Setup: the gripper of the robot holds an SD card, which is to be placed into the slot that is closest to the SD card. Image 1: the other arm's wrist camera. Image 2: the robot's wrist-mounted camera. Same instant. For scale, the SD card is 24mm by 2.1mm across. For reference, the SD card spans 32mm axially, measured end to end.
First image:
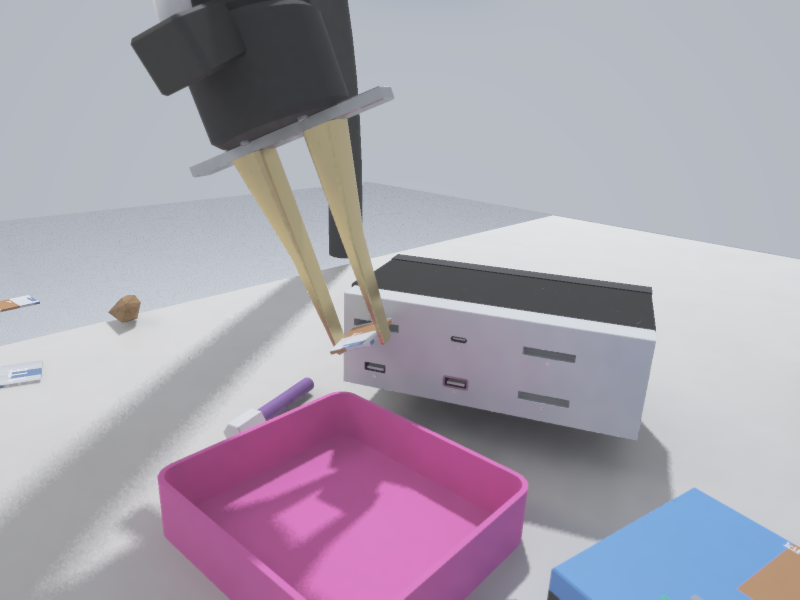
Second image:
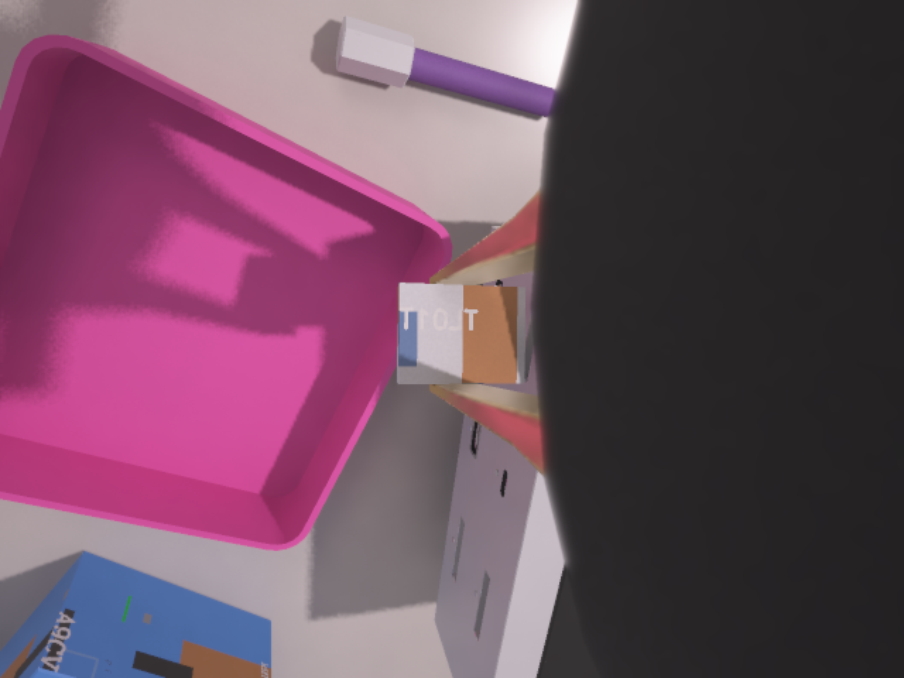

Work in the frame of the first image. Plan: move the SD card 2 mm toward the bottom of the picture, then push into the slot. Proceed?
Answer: Not yet. Tilt the SD card's back end 4 degrees toward the top of the picture, pivoting on its leading end. Twist it 23 degrees clockwise, as seen from its back end. Then make that move, and guide it straight in.
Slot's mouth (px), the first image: (376, 325)
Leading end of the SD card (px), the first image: (373, 323)
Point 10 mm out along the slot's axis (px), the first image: (369, 331)
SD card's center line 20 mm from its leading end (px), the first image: (359, 338)
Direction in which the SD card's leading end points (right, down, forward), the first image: [0.32, -0.35, 0.88]
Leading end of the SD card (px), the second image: (523, 335)
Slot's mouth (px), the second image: (531, 332)
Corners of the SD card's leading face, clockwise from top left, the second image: (522, 288), (526, 287), (525, 383), (521, 382)
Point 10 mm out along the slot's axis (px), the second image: (495, 332)
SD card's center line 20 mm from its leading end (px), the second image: (446, 334)
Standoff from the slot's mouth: 3 mm
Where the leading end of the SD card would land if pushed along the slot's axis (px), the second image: (535, 335)
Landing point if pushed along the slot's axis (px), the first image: (375, 321)
